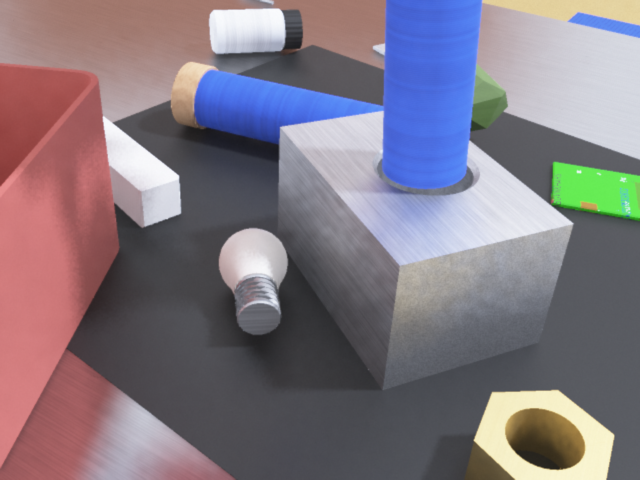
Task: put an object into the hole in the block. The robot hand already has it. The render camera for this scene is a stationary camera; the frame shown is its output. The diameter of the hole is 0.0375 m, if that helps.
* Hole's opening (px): x=425, y=167
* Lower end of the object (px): x=423, y=167
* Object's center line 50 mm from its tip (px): x=431, y=38
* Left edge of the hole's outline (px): x=378, y=160
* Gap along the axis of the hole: 2.6 mm
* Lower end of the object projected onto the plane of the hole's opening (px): x=423, y=173

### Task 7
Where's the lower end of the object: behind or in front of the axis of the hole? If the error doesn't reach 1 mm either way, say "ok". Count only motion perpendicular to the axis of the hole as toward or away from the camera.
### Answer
In front

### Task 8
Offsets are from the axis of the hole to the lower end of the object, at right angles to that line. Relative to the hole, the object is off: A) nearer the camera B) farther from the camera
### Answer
A

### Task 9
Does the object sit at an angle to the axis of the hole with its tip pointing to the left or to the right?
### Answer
Right

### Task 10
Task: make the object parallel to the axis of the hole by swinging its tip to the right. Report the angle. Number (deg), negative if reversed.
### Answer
-4
